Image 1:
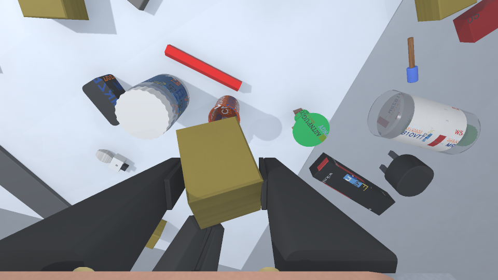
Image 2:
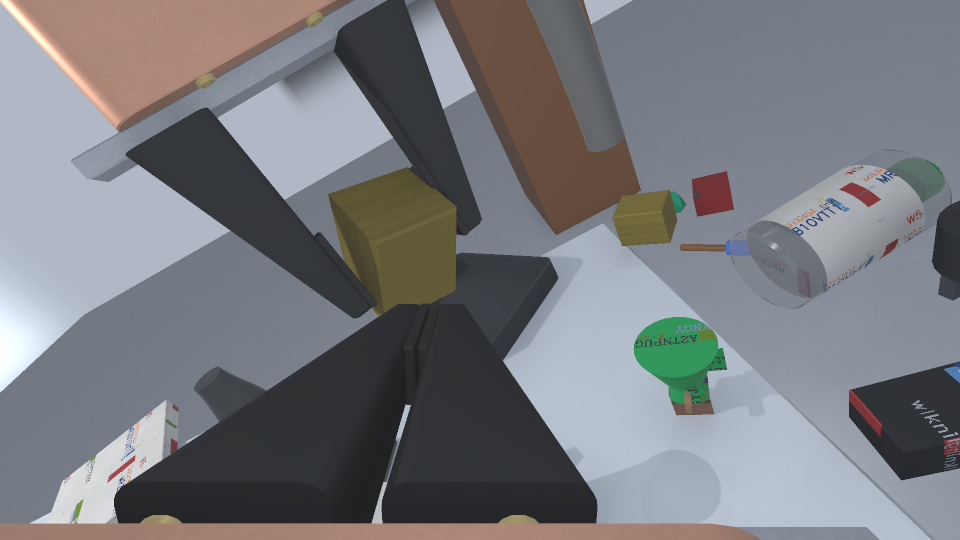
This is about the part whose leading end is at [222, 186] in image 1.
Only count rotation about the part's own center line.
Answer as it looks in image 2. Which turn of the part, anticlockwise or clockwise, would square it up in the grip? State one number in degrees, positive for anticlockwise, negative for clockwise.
18
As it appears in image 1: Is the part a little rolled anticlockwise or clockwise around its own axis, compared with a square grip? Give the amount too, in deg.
Anticlockwise, 18°
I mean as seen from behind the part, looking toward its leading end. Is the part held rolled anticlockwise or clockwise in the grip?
Anticlockwise
